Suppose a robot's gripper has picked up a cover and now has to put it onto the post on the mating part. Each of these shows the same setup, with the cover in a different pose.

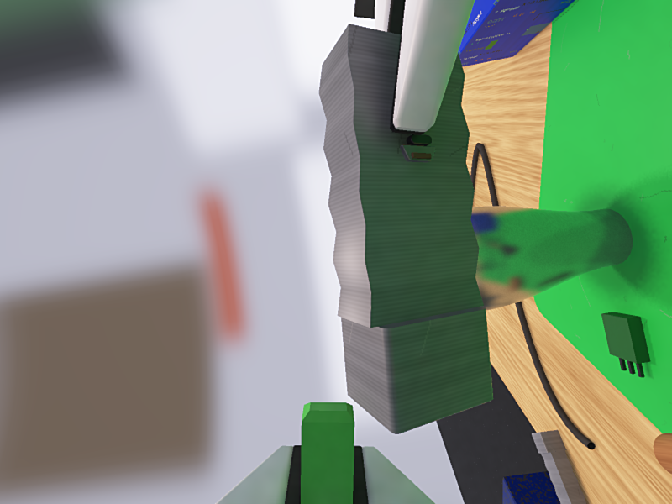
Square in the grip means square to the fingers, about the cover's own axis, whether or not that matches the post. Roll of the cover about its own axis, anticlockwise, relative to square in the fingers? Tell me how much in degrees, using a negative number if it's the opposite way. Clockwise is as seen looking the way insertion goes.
+24.1

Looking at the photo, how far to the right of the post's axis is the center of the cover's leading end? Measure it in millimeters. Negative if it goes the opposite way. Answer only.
+13.1

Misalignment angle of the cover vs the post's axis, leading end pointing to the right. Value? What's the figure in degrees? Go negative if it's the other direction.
+6.5

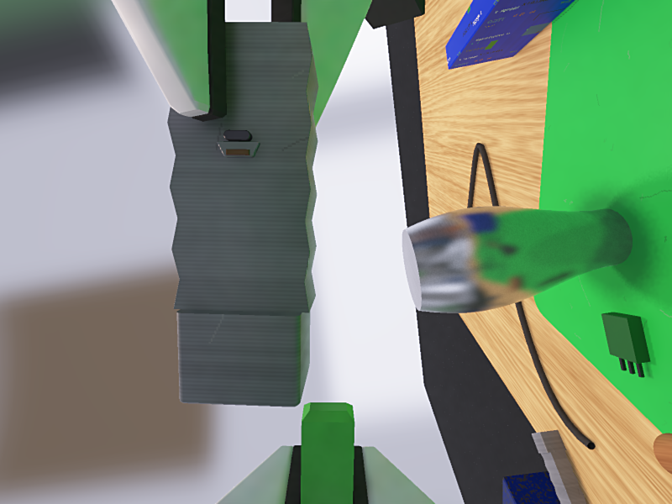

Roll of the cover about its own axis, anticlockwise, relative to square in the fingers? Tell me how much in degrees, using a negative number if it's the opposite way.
+28.0

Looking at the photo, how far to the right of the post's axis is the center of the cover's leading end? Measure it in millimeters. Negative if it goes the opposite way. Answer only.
-11.7

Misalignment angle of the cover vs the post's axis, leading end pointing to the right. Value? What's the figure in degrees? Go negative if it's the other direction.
0.0

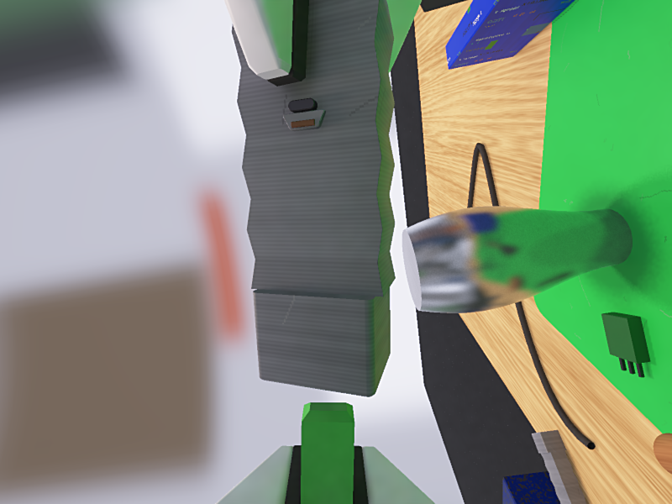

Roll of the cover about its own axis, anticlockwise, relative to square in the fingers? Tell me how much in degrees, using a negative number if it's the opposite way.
+13.4

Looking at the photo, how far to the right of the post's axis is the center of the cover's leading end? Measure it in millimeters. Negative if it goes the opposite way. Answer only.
0.0

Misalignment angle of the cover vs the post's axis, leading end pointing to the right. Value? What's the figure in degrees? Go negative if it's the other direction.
+3.1

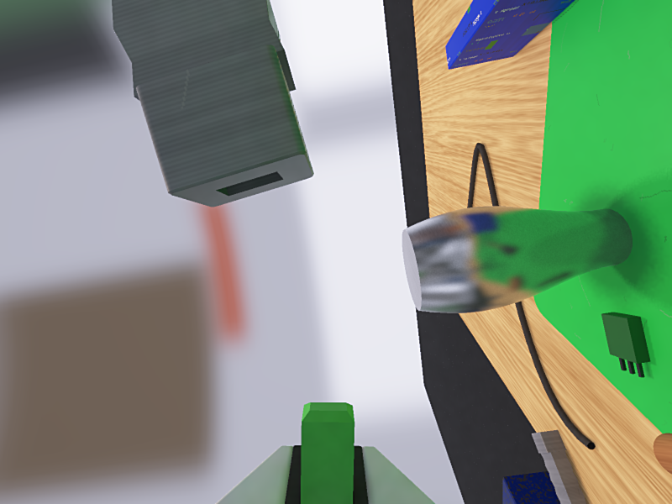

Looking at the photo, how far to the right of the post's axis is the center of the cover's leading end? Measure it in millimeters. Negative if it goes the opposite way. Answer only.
-11.1

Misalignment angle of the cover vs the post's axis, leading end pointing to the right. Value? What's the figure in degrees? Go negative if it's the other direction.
+16.9

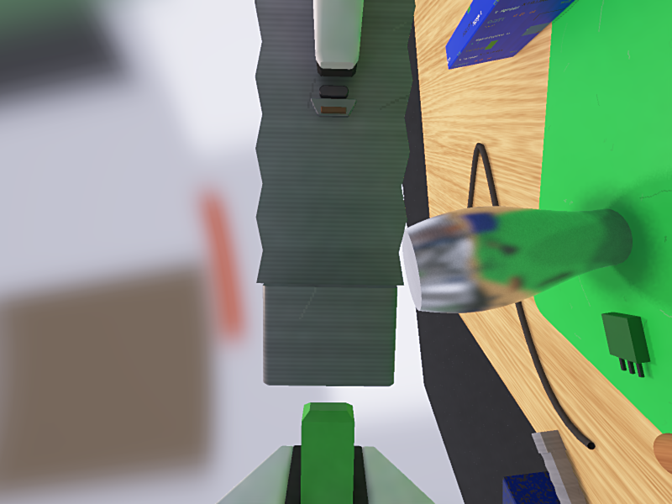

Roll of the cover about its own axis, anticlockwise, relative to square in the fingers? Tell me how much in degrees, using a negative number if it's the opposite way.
0.0

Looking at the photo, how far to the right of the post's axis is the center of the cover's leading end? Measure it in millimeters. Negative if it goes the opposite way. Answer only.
0.0

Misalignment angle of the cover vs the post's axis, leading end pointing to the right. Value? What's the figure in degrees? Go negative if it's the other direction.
0.0

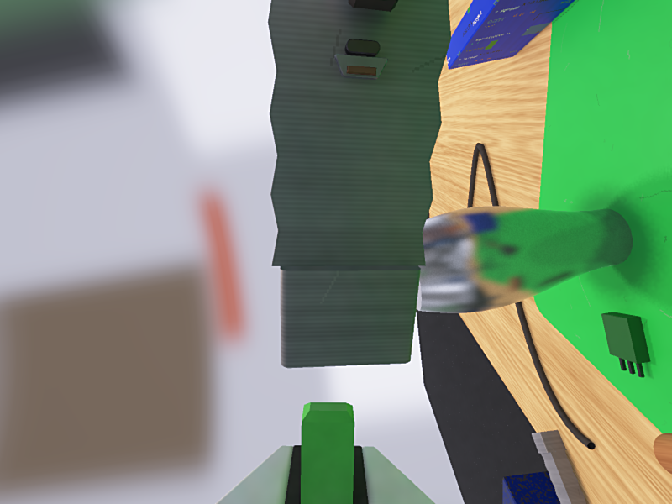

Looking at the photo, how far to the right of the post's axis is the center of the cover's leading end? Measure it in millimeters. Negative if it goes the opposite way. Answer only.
+1.7

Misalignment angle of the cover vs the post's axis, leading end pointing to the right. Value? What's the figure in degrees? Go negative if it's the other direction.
-1.1

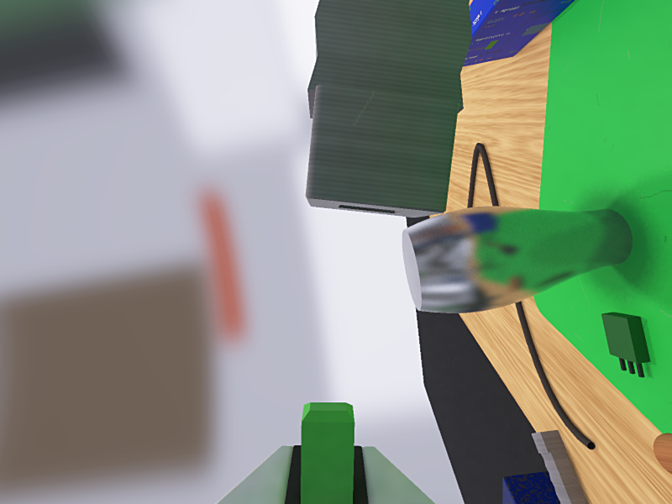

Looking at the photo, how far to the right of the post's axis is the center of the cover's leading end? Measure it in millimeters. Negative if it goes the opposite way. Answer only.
+5.2

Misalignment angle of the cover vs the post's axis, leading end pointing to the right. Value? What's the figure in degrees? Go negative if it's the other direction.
-4.7
